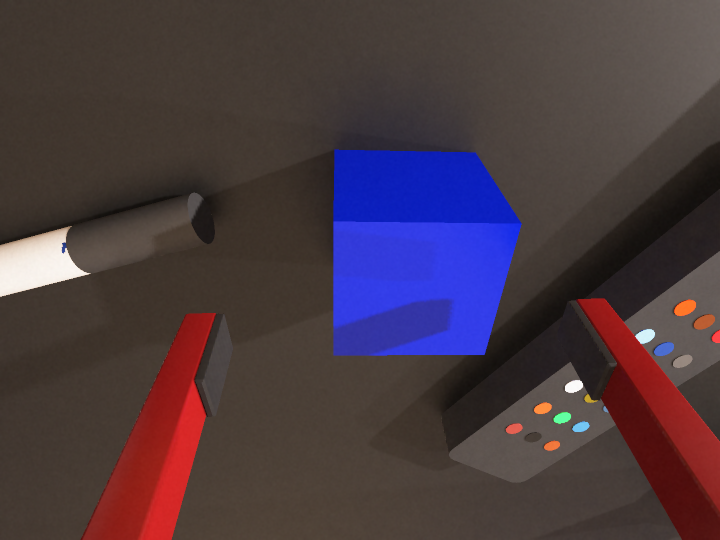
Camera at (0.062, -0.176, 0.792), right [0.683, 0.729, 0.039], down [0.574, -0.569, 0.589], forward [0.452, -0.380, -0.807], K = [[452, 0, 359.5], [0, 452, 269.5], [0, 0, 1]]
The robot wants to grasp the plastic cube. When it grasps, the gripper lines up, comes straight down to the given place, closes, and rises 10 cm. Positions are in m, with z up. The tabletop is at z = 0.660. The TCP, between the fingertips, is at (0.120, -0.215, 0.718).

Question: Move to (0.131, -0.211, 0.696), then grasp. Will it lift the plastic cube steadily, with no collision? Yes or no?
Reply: Yes

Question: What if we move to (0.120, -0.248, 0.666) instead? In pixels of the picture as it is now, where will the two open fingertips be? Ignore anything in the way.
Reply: (199, 274) and (415, 266)
